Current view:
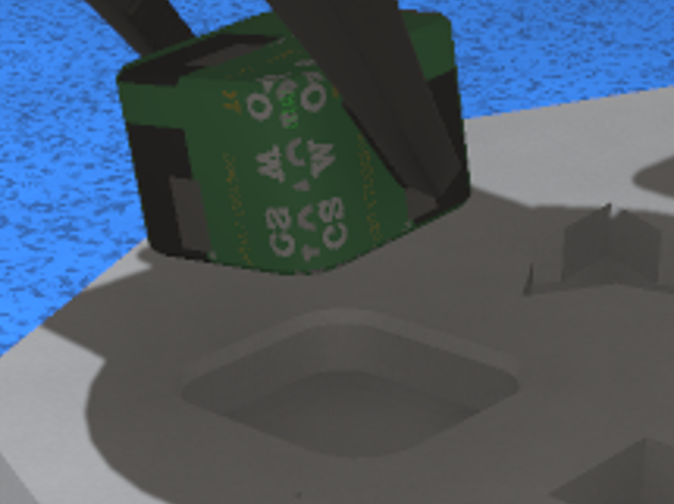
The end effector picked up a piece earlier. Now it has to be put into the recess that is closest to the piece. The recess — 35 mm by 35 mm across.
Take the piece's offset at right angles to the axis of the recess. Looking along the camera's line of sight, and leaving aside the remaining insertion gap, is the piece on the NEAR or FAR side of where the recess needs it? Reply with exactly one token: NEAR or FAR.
FAR
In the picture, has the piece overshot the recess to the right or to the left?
It has overshot to the left.
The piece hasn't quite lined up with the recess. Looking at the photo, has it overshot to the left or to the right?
It has overshot to the left.
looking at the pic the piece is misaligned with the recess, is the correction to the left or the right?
to the right
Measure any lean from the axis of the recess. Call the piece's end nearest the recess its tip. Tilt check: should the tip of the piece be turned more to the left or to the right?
left
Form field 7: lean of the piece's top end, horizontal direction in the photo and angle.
Left, 8°
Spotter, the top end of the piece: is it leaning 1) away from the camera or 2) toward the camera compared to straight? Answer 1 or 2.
1
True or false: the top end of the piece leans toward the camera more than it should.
False
